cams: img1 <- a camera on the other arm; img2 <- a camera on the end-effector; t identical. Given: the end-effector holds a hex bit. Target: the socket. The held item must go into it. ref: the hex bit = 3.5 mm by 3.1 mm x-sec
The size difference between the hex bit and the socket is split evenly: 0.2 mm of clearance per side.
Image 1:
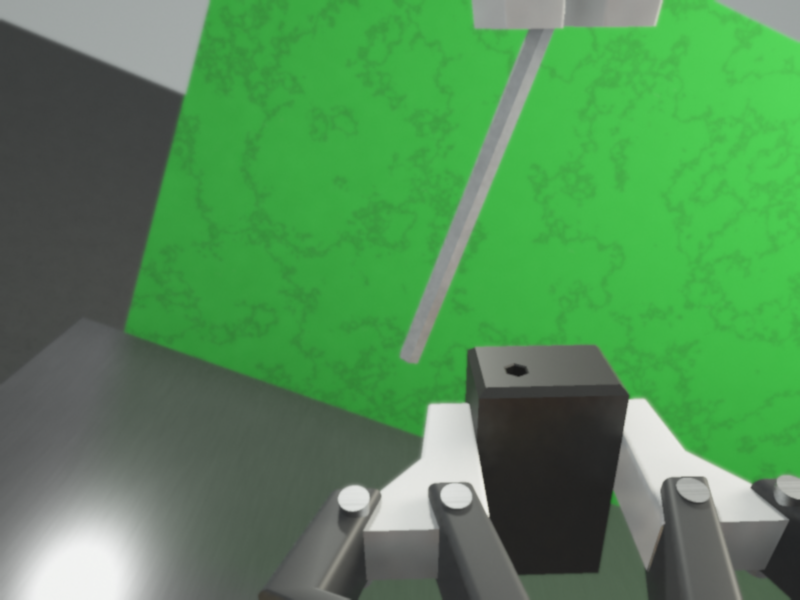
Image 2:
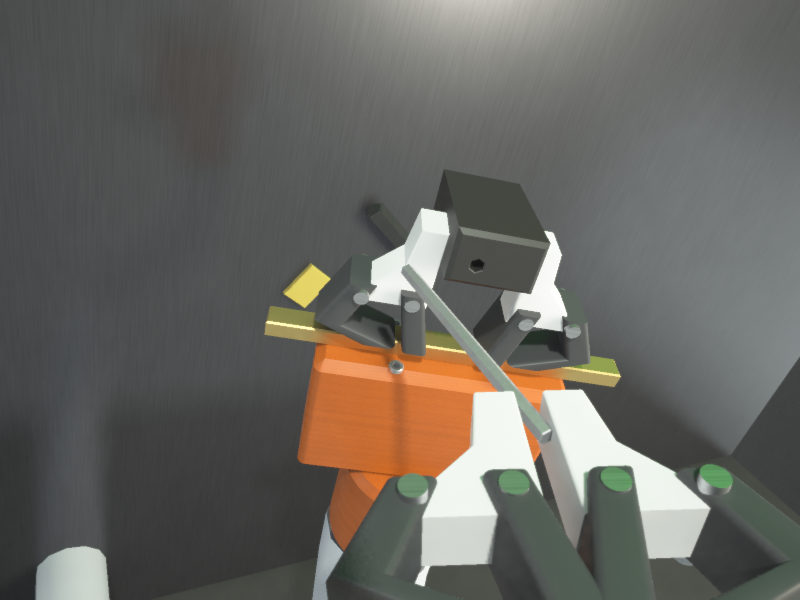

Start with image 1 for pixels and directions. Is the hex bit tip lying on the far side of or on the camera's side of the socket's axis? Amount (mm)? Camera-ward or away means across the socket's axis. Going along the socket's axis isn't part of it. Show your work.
Image 1: tip at (408, 358), socket at (516, 369)
Image 2: tip at (406, 269), socket at (477, 266)
Let g be the gap along the axis, d the offset away from image 1's camera, and s the offset to the right in image 1
s ≈ -18.2 mm
In image 1 it looks 0.1 mm out along the axis: 0.85 g + 0.52 d + 0.05 s = 0.1
In image 2 it looks -4.1 mm out along the axis: 0.51 g - 0.68 d + 0.52 s = -4.1
Solving: g = 4.1 mm, d = -4.8 mm
Answer: 4.8 mm to the camera's side
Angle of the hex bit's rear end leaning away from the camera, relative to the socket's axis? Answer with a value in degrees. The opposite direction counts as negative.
7
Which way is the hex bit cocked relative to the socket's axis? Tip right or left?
Left
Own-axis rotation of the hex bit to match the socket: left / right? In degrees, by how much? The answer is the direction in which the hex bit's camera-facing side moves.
2° right
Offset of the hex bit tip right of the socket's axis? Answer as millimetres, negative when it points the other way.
-18.2
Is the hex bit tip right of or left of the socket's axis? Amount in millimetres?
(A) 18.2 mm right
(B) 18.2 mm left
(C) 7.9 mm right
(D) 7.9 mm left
B
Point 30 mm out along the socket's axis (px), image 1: (529, 200)
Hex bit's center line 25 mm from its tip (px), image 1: (464, 219)
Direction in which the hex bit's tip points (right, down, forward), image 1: [-0.34, 0.88, 0.34]
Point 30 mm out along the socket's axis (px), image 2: (496, 333)
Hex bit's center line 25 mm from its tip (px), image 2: (450, 322)
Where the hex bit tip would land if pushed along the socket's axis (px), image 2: (405, 261)
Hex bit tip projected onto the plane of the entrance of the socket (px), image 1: (408, 379)
